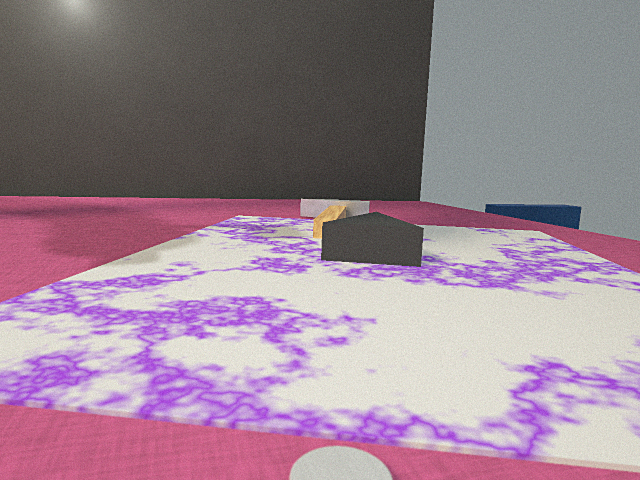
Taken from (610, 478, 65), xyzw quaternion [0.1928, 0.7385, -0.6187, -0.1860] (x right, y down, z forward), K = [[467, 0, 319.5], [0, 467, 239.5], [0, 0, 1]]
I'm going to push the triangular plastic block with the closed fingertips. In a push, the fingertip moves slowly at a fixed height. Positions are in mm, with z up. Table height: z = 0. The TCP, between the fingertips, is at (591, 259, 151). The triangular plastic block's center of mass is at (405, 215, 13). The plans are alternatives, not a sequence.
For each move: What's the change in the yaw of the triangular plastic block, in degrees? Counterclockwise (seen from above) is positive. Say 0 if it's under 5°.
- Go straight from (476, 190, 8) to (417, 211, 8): 25
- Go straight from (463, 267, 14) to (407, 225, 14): 11
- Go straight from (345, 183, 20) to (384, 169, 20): 23
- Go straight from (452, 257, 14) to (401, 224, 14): 19
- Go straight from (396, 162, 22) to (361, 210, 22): -48
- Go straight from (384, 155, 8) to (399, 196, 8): -22
